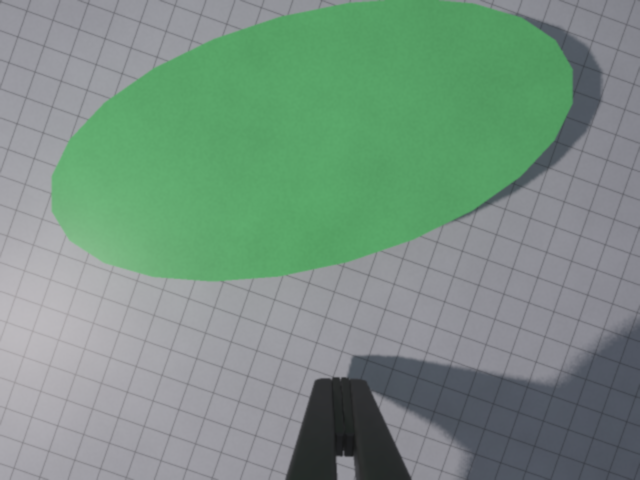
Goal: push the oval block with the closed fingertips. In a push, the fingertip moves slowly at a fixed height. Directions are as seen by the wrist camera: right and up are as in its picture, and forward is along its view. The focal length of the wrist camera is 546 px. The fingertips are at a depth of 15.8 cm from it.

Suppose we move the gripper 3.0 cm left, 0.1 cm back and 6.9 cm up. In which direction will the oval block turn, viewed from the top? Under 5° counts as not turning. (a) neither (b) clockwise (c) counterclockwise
b

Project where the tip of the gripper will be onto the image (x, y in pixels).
(234, 146)

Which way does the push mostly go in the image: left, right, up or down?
up
